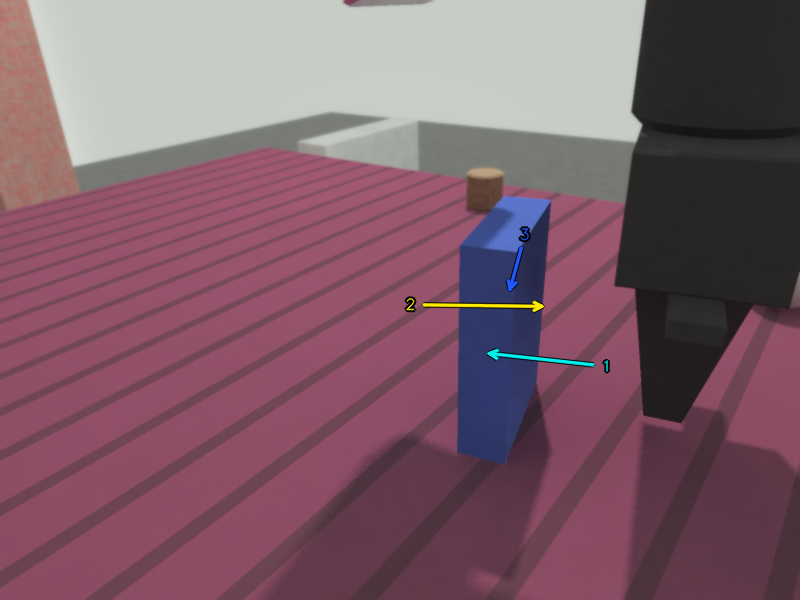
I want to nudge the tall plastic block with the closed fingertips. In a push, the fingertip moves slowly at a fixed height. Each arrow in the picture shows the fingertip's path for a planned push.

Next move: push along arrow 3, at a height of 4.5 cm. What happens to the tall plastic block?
It slides along with almost no turn.
